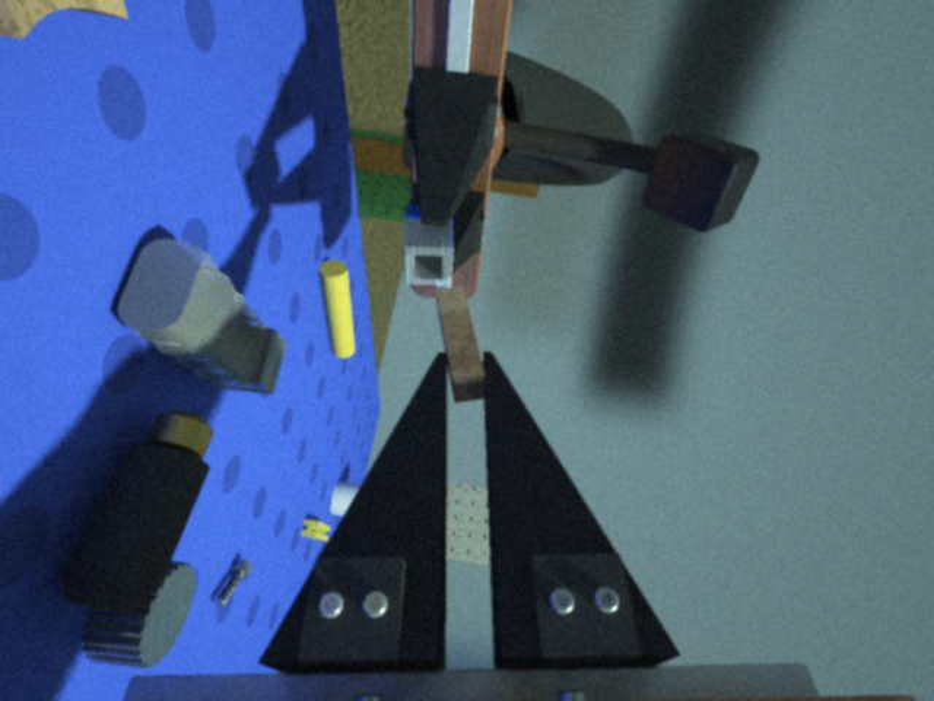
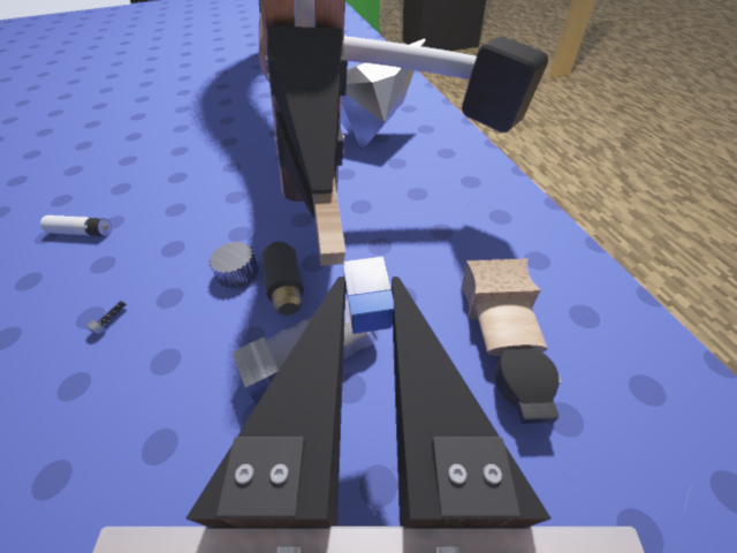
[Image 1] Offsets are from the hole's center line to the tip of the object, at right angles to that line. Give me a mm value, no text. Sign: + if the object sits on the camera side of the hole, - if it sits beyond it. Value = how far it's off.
-11.8
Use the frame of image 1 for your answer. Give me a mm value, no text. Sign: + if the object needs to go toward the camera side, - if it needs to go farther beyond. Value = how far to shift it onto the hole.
11.8
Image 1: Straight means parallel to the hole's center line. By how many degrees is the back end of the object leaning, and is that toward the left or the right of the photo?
7°, toward the right.
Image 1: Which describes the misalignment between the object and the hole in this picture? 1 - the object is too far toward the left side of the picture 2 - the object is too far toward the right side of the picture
2
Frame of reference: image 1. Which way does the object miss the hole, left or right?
right
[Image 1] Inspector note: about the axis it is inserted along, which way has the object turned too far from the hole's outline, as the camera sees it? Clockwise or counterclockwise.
counterclockwise
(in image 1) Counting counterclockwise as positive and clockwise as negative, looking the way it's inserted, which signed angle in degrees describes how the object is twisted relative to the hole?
5°
